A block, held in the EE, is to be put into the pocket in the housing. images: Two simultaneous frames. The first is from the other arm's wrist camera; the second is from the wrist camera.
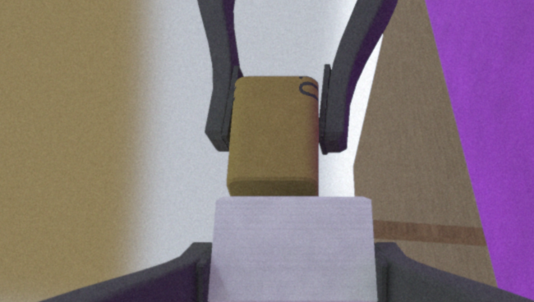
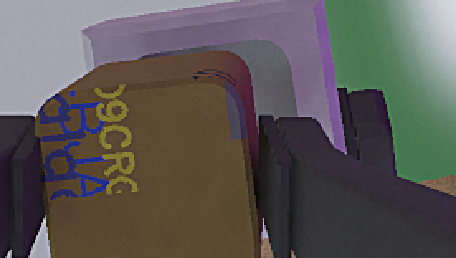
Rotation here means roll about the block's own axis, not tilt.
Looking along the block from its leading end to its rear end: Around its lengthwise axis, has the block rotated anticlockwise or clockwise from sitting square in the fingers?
clockwise
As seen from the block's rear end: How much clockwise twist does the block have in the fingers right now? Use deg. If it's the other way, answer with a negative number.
-7
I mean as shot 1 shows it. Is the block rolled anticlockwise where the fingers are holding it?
no
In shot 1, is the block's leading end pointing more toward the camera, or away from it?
toward
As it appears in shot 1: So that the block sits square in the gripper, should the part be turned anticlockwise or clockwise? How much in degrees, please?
anticlockwise, 7°
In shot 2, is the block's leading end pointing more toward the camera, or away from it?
away
